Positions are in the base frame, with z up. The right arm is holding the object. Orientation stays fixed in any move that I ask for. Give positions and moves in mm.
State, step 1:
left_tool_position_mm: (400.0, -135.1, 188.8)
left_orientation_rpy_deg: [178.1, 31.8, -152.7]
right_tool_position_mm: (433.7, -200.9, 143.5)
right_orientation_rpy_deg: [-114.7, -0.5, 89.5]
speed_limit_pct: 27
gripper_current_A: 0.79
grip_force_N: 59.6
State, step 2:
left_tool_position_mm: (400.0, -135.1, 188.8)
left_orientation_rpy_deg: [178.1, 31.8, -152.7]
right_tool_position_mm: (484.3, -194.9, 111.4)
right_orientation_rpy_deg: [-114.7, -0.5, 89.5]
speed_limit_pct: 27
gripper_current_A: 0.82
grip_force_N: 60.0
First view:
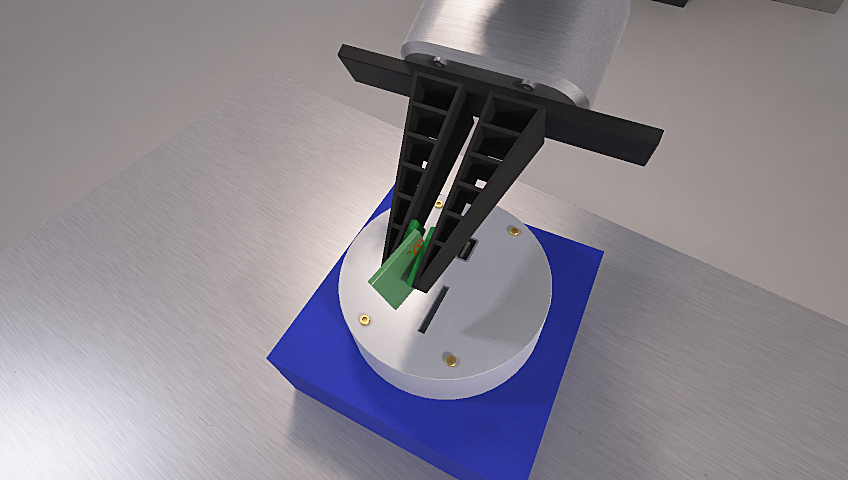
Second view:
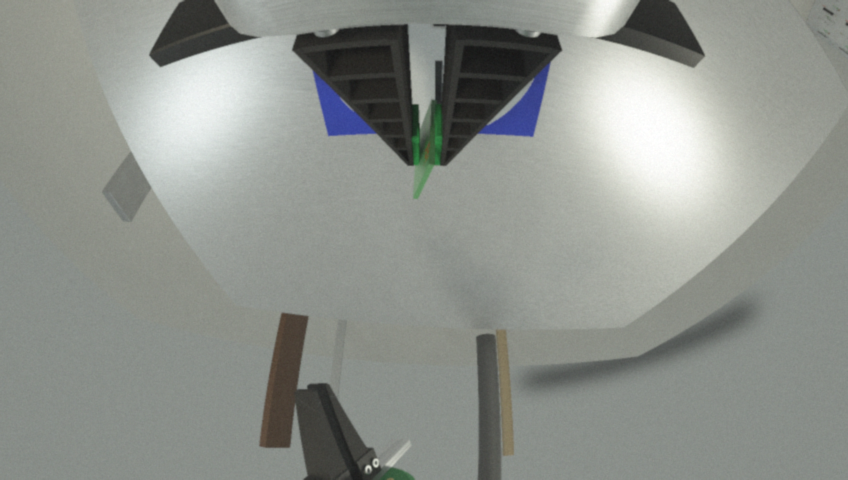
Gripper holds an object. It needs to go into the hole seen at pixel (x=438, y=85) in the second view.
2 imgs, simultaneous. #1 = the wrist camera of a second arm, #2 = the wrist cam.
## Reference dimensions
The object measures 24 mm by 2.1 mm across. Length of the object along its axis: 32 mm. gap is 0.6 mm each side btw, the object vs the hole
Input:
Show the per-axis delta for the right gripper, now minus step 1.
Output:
(50.6, 6.0, -32.1)
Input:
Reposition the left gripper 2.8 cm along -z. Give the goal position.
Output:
(400.0, -135.1, 160.8)
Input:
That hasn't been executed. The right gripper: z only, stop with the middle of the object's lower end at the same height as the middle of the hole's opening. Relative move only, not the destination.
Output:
(0.0, 0.0, -23.1)
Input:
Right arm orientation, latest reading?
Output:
[-114.7, -0.5, 89.5]
